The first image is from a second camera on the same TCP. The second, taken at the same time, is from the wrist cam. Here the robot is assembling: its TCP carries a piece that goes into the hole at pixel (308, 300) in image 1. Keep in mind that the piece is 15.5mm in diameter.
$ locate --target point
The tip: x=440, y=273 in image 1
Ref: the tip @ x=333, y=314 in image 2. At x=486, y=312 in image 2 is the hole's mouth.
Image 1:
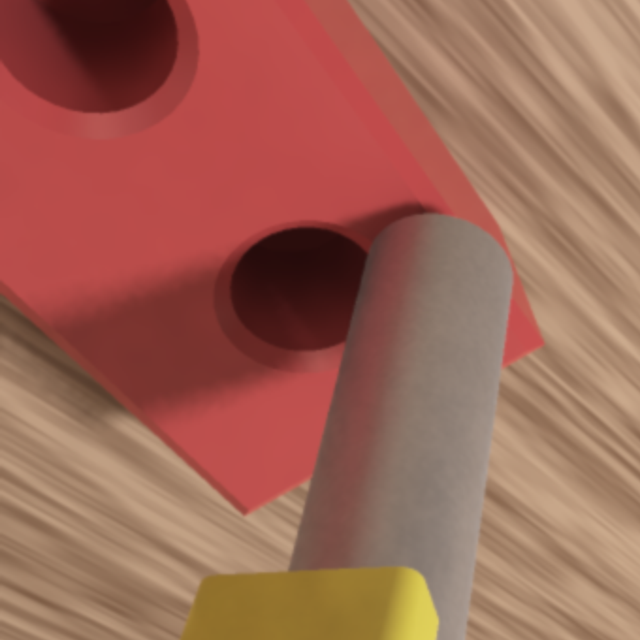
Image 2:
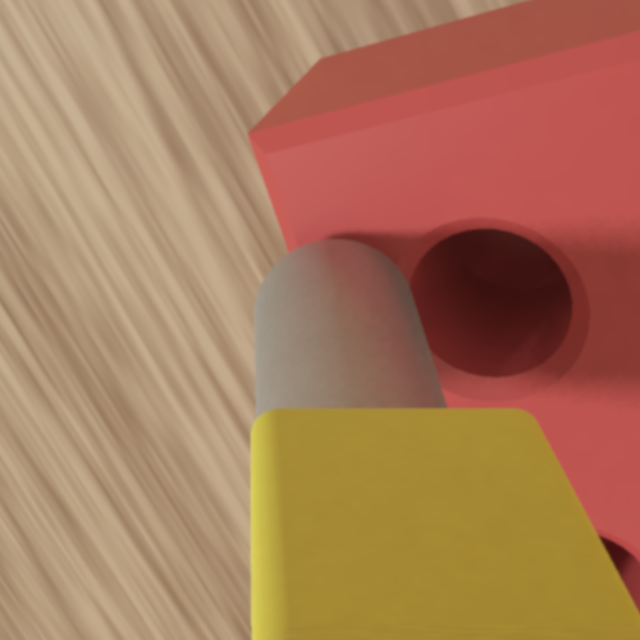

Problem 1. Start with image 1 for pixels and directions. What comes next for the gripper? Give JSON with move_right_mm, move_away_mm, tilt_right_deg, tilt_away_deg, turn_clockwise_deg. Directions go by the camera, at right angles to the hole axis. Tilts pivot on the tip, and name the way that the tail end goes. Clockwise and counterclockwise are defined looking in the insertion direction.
{"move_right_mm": -14.2, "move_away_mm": 1.6, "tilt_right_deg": 17, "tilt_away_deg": -5, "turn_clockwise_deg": 0}
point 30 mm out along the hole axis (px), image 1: x=339, y=479
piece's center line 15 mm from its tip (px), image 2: x=344, y=379
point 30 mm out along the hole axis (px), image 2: x=427, y=476
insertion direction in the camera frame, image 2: [0.30, -0.41, 0.86]
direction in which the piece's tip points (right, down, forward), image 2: [0.00, -0.37, 0.93]
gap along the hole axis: 3 mm
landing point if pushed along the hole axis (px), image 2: x=340, y=303
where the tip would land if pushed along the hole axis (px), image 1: x=436, y=260

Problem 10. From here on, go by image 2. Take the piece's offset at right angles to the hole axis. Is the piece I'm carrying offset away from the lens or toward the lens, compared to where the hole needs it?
It's offset away from the lens.

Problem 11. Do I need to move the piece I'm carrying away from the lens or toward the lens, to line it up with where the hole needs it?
I need to move it toward the lens.
